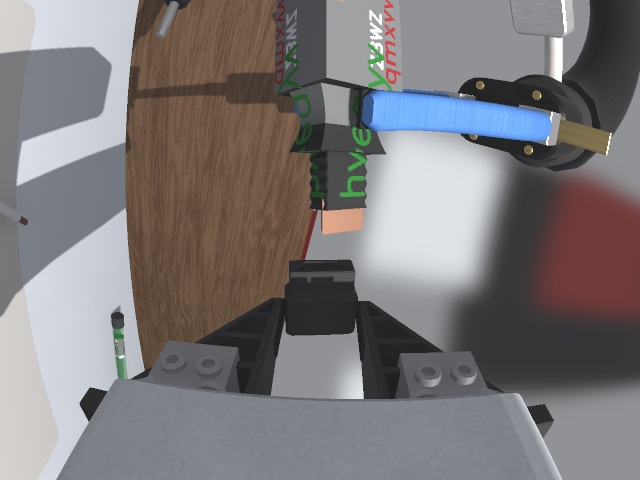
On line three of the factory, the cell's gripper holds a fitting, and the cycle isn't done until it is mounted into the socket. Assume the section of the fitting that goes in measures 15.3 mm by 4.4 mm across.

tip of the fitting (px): (338, 230)
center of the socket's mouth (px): (321, 265)
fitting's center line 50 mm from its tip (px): (338, 57)
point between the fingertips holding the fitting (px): (328, 104)
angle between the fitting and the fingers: 83°
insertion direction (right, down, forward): [-0.03, 0.90, 0.43]
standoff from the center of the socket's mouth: 11.5 mm
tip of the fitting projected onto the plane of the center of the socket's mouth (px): (336, 266)
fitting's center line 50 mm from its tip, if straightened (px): (347, 48)
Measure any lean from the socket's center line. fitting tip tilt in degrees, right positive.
2
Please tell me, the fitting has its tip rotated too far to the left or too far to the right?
Too far to the right.
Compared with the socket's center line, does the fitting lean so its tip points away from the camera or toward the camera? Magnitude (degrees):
toward, 15°
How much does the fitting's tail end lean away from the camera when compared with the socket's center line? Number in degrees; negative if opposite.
15
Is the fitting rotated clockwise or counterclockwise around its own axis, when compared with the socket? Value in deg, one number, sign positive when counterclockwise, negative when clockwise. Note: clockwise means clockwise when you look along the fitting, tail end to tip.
33
